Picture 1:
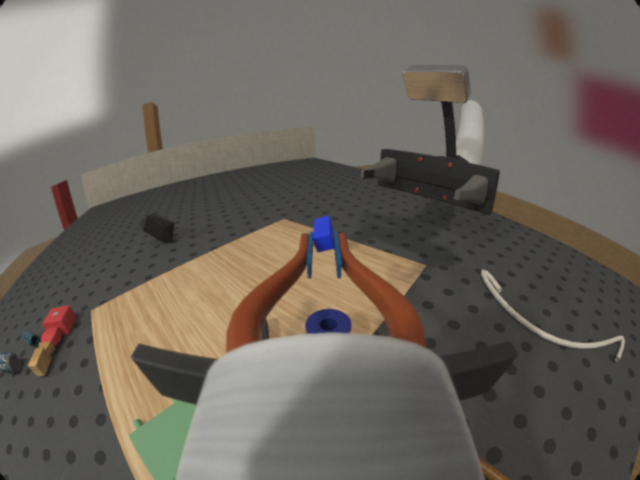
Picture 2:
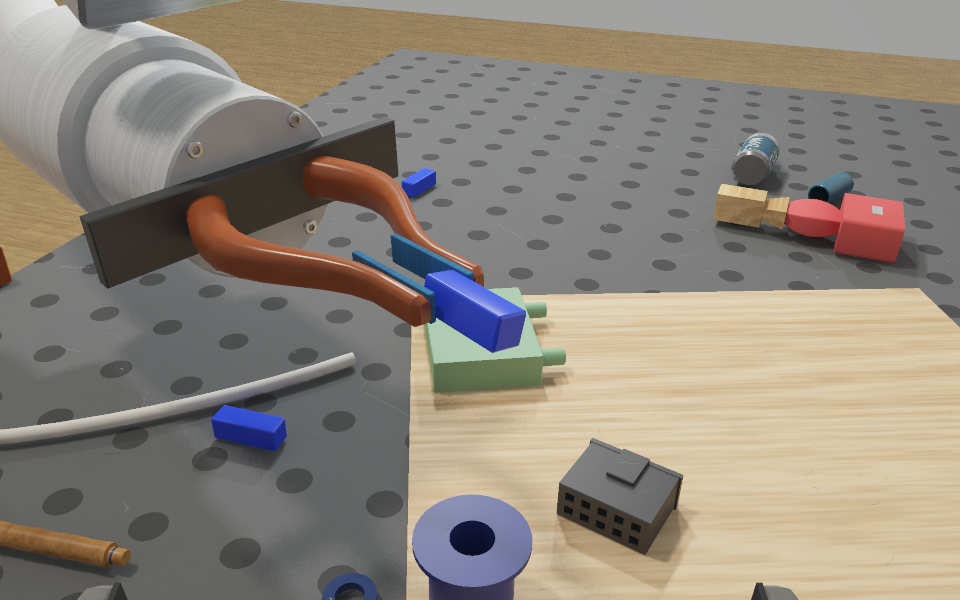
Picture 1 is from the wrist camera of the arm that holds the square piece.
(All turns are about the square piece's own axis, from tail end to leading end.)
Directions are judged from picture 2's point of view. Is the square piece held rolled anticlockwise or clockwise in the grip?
Clockwise

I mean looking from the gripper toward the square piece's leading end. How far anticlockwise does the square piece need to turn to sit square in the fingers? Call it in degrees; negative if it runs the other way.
-15.3

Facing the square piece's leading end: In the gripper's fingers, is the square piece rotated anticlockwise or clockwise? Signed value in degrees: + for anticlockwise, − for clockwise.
-15.3

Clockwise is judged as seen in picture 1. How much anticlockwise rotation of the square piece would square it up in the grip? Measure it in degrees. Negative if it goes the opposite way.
-15.3
